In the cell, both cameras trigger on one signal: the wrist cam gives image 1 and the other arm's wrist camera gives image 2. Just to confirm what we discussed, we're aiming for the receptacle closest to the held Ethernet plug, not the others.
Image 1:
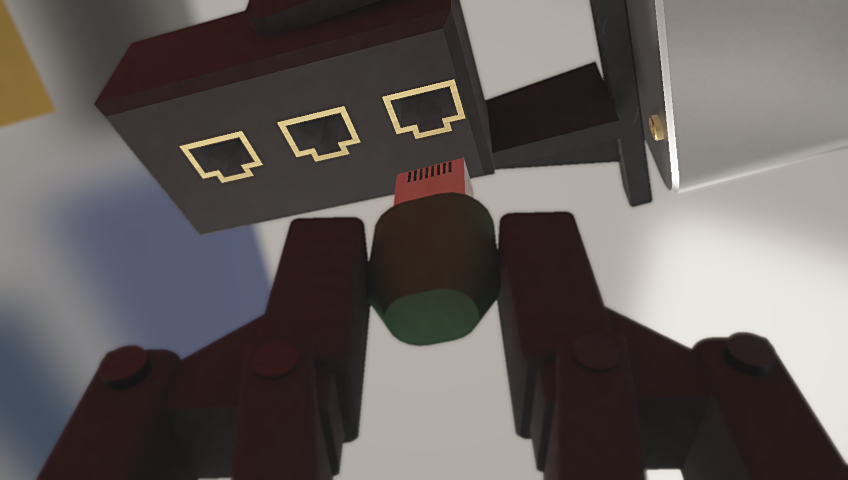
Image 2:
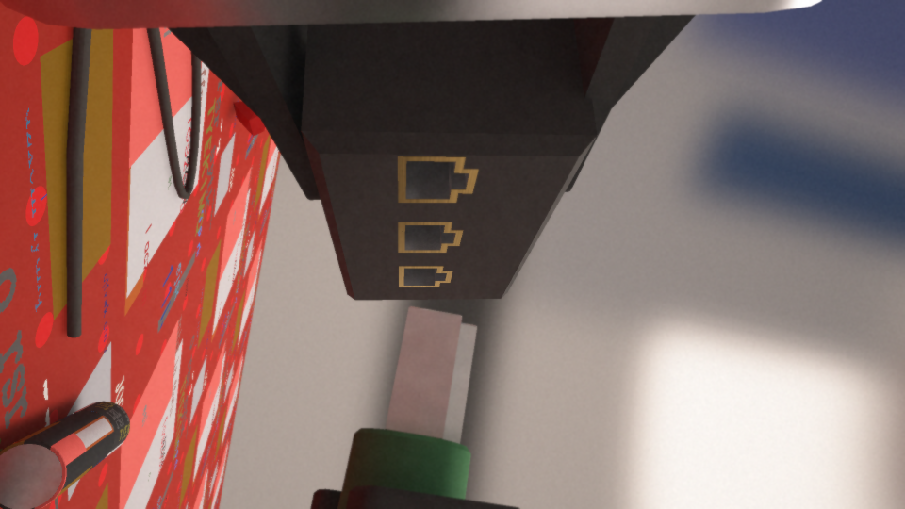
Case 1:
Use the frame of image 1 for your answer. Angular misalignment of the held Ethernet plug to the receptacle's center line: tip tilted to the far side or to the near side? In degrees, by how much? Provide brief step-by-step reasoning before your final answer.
If it were straight, the held Ethernet plug would be seen about 42° from end-on
It's seen about 31° from end-on
Its rear end leans 42 - 31 = 11° to the near side, so its tip points to the far side
Final answer: Far side, 11°
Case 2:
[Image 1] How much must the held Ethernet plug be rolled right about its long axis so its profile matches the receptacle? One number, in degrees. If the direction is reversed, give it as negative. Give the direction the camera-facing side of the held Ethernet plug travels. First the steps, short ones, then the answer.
Across its tip, its midline runs from (403, 189) to (468, 173)
Matched to the receptacle, that would run from (403, 189) to (468, 174)
So it's rolled about 1° left
Final answer: +1
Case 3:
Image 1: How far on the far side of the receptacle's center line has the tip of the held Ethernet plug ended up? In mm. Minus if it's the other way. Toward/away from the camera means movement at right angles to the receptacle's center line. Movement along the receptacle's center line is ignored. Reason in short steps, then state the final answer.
Image 1: tip at (435, 181), receptacle at (424, 107)
Image 2: tip at (434, 323), receptacle at (429, 181)
Let g be the gap along the axis, d the offset away from image 1's camera, and s the offset to the right in image 1
s ≈ 1.9 mm
In image 1 it looks 12.3 mm out along the axis: 0.58 g + 0.81 d - 0.01 s = 12.3
In image 2 it looks 18.5 mm out along the axis: 0.88 g + 0.15 d - 0.44 s = 18.5
Solving: g = 22.1 mm, d = -0.6 mm
Final answer: -0.6
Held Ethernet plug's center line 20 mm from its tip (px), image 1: (433, 253)
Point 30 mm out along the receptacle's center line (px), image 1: (424, 217)
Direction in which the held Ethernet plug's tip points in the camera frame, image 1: [0.03, -0.59, 0.81]
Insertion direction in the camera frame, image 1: [0.00, -0.74, 0.68]
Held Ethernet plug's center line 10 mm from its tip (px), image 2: (420, 399)
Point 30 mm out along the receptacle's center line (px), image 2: (434, 387)
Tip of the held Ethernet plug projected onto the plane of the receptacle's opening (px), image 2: (430, 174)
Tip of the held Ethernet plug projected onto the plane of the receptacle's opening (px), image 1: (434, 105)
